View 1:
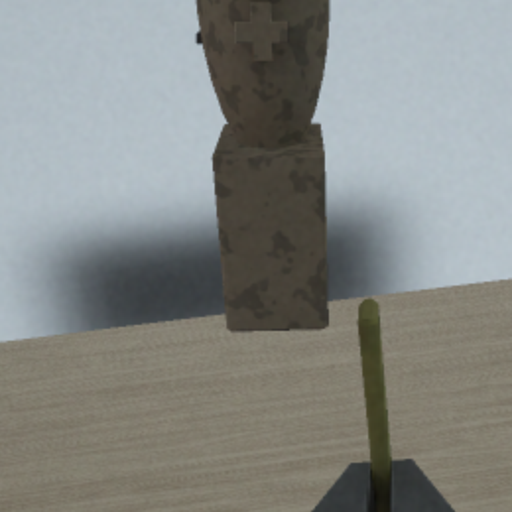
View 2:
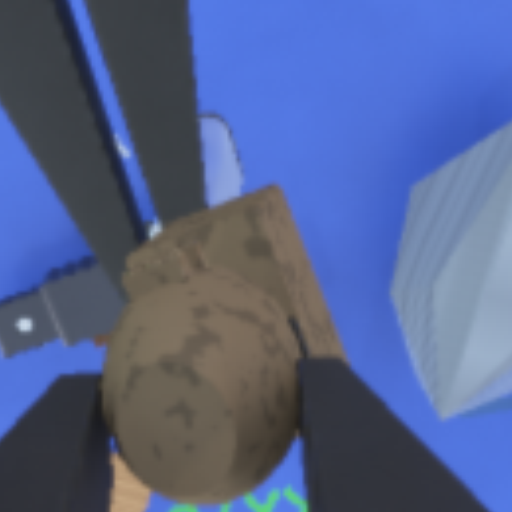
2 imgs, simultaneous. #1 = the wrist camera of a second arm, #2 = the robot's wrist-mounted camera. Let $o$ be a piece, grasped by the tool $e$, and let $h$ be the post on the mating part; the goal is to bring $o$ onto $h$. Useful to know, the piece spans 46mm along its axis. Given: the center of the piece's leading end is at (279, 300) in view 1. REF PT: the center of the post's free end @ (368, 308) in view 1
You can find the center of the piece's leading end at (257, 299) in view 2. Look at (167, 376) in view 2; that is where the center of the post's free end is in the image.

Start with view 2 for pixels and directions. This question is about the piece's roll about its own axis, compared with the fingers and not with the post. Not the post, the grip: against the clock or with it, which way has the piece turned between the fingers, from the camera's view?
against
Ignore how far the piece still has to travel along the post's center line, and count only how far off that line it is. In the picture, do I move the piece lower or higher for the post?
Move it lower in the picture.
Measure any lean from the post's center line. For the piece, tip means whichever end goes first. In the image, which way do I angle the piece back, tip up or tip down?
Tip up
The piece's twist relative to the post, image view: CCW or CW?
CCW
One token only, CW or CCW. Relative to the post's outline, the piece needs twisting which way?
CW
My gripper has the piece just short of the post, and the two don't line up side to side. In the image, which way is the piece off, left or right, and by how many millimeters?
Right, 8.1 mm
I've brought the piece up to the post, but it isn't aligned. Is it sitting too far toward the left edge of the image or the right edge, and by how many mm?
The right edge, 8.1 mm
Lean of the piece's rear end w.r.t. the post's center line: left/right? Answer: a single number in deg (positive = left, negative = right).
6
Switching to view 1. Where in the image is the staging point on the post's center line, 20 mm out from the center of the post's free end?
(352, 140)
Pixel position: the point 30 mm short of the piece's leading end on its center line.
(264, 17)
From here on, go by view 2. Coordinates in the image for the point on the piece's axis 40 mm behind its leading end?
(189, 408)
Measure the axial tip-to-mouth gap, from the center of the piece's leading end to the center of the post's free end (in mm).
3.5 mm
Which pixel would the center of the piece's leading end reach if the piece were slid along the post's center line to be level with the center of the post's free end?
(257, 290)
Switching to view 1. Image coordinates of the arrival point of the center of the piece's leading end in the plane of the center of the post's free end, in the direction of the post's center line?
(282, 329)
